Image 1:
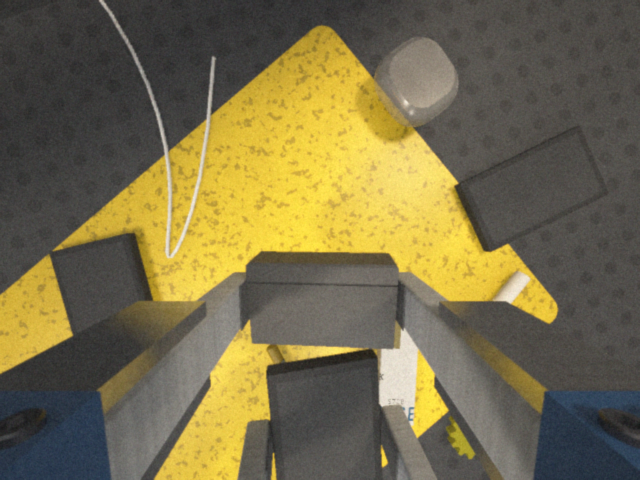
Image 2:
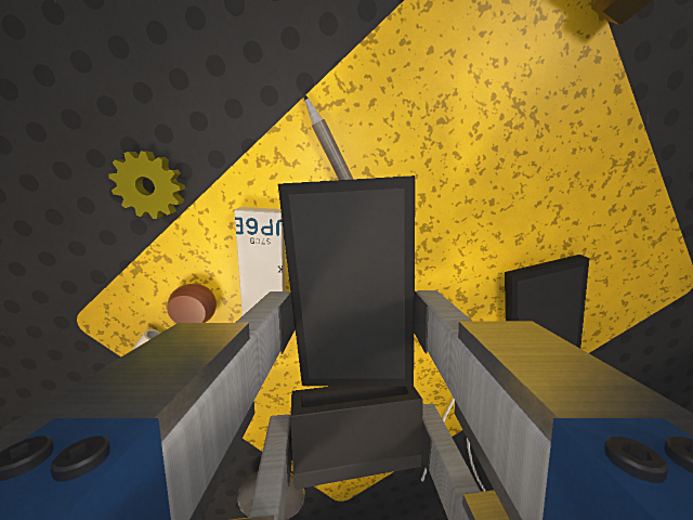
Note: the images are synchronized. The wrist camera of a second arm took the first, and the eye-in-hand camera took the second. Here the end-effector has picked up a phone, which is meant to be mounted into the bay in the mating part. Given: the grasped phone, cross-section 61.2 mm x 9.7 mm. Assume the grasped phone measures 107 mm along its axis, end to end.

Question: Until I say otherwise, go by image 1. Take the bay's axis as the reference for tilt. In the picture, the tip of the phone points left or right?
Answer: left
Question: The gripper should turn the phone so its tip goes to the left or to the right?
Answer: So the tip goes to the right.
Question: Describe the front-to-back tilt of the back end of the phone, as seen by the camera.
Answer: Leaning toward the camera
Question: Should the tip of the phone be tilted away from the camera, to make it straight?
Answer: No
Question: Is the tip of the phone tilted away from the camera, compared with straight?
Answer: Yes
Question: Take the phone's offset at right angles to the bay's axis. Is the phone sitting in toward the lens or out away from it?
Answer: in
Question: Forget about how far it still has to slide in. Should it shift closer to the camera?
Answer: No
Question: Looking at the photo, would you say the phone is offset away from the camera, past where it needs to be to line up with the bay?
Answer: No
